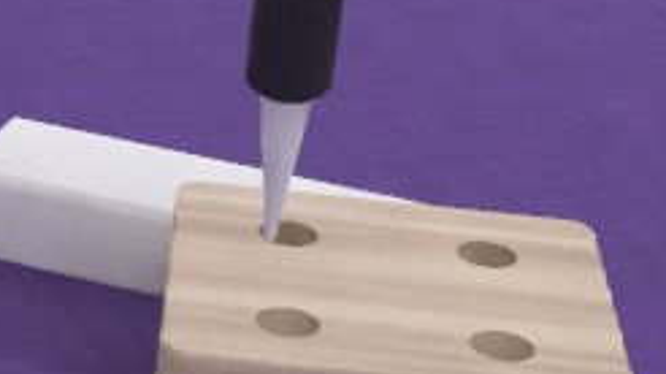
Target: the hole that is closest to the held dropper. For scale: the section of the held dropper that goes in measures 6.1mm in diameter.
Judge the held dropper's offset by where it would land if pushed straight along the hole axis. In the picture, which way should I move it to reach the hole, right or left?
right

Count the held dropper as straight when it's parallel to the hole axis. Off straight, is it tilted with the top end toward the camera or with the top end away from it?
Top toward

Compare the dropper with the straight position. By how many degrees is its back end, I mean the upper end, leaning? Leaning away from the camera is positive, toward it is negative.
-14°

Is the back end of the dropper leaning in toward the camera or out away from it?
toward
